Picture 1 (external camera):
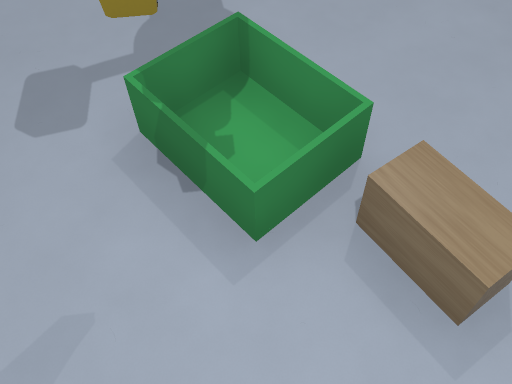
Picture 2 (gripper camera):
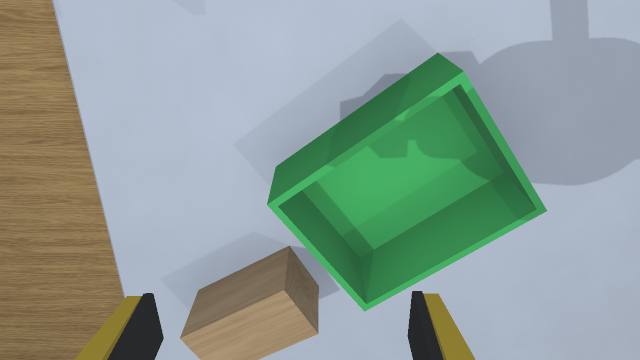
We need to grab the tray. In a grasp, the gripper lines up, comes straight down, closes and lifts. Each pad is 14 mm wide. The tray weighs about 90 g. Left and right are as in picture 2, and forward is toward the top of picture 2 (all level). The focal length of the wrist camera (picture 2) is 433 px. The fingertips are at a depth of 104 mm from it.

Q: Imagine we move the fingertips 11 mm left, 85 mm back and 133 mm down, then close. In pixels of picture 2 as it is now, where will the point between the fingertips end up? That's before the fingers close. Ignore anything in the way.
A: [287, 264]

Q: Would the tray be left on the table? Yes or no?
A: Yes

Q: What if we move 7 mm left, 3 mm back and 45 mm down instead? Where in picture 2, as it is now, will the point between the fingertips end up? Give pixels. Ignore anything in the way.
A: [273, 225]

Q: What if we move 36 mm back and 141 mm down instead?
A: [305, 184]

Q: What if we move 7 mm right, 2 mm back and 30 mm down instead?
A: [314, 250]

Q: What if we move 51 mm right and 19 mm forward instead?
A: [512, 250]

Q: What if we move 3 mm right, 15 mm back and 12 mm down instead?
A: [300, 322]

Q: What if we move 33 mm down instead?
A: [292, 237]

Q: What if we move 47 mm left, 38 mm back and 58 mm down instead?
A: [179, 283]
